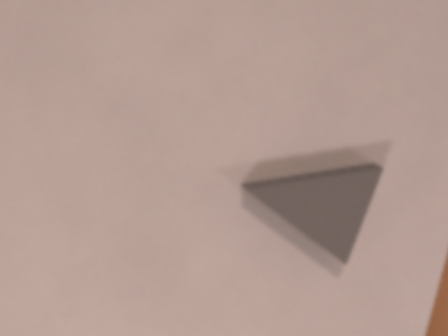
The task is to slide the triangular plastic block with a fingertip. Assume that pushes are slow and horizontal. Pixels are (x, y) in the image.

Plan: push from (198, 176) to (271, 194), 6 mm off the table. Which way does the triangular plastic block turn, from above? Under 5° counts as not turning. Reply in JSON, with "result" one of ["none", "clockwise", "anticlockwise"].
{"result": "none"}

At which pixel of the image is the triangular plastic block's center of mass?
(321, 205)

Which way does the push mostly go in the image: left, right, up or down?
right
